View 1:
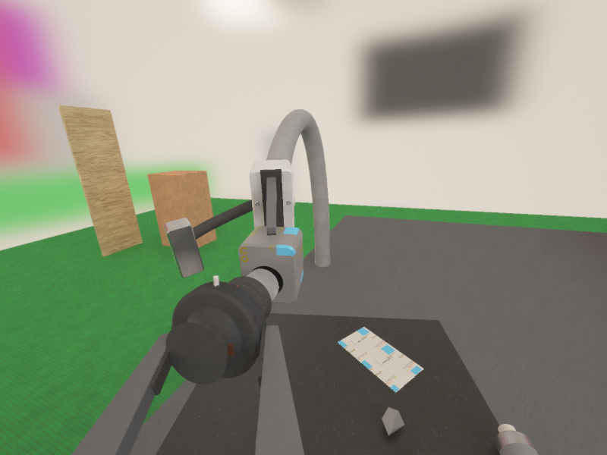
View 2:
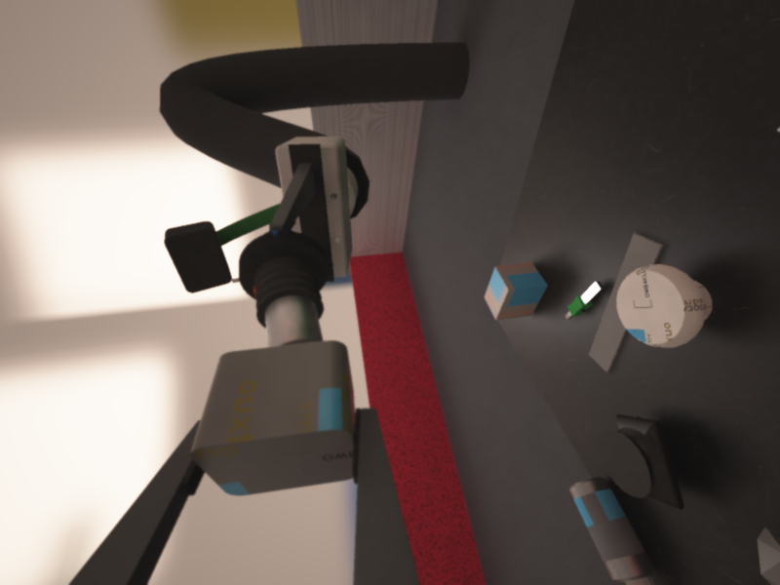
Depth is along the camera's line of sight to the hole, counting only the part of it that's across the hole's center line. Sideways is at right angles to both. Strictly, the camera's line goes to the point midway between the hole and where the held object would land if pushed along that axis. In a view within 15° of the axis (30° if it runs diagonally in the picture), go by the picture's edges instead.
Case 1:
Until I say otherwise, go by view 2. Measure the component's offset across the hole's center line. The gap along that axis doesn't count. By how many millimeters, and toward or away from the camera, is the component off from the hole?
1.4 mm away from the camera.
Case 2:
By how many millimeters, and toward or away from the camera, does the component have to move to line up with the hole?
1.4 mm toward the camera.
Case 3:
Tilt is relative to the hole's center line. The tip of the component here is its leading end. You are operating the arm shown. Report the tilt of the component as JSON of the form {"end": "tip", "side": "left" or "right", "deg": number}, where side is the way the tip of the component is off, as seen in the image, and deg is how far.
{"end": "tip", "side": "right", "deg": 11}
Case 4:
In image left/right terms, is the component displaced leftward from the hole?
Yes
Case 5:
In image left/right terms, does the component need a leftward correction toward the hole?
No
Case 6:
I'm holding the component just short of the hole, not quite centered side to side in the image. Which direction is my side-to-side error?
Leftward.
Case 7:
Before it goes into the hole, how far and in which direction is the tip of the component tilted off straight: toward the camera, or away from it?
3° away from the camera
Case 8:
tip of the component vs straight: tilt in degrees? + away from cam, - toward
+3°
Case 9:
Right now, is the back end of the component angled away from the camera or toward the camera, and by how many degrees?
Toward the camera, 3 degrees
